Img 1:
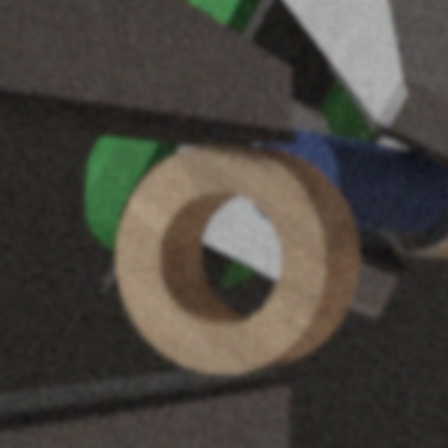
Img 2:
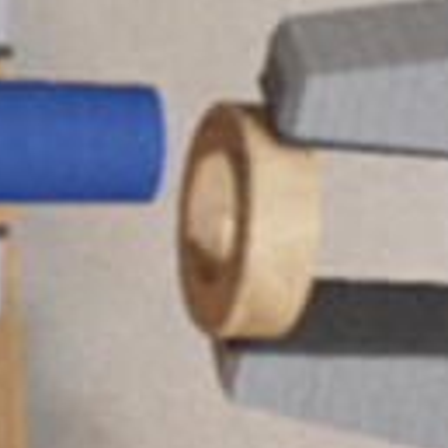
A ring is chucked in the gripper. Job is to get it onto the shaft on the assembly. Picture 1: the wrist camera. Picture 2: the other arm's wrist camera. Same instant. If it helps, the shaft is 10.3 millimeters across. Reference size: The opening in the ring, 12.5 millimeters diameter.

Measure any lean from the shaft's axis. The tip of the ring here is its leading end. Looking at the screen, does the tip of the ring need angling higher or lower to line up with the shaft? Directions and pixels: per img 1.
Lower

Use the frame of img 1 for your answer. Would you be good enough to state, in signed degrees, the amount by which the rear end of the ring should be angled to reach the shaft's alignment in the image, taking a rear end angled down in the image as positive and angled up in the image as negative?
-3.2°

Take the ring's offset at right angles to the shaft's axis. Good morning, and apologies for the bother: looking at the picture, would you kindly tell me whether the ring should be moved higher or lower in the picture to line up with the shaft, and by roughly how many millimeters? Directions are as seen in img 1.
Higher, by 8.1 mm

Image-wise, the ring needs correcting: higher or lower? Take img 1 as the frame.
Higher

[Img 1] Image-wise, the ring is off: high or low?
Low

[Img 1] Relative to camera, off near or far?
Near

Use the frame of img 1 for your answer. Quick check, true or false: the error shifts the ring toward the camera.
True
